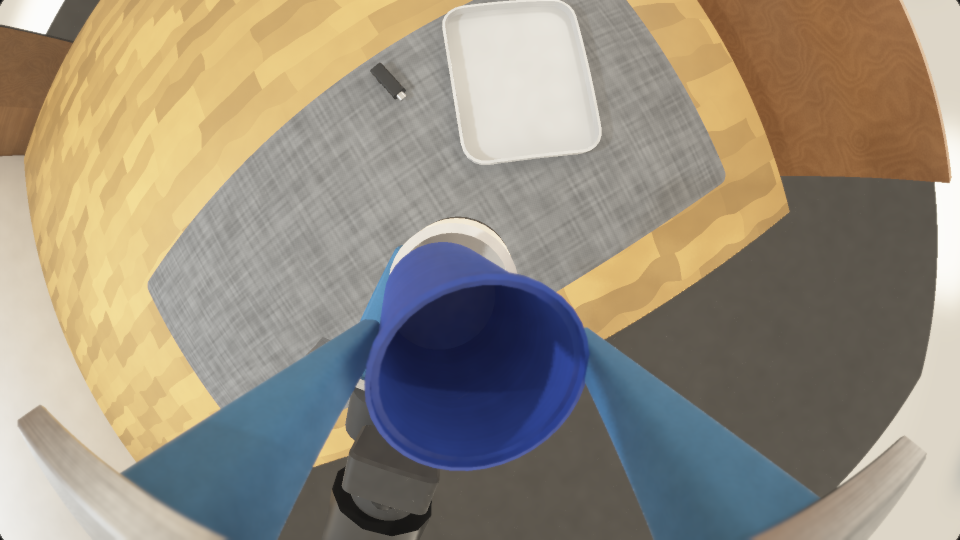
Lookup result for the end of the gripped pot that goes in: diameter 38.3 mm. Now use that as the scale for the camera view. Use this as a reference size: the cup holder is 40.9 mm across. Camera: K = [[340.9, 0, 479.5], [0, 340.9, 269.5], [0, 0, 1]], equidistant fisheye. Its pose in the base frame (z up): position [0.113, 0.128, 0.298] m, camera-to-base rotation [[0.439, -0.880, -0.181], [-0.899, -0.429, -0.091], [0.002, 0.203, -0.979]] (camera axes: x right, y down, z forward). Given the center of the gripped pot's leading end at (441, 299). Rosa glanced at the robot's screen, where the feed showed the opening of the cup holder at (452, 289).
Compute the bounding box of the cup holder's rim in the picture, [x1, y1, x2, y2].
[397, 232, 509, 340]
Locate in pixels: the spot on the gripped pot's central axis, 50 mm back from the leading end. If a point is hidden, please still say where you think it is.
(480, 377)
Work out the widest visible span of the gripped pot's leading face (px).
114 px
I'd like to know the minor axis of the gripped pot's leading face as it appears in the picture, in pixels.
107 px
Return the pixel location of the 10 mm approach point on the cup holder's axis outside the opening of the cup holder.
(450, 297)
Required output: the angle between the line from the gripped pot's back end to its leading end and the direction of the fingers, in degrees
14.8 deg
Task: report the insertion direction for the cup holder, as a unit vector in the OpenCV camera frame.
[0.00, -0.22, 0.97]
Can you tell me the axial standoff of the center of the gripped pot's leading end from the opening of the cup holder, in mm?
11 mm
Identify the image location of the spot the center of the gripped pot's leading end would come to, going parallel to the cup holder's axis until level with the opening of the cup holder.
(445, 290)
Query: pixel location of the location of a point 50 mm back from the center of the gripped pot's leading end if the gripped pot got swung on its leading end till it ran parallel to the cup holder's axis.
(414, 377)
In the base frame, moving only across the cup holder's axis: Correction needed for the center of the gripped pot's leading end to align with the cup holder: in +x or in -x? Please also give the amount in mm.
+x, 2 mm
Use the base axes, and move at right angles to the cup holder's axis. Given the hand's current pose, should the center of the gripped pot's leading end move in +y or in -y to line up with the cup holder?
-y
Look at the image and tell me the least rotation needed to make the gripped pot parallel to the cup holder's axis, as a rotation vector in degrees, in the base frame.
[-14, -6, 0]
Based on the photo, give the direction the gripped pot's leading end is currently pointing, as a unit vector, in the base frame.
[-0.08, 0.24, -0.97]
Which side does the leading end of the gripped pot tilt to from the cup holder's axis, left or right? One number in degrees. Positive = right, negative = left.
-14.3
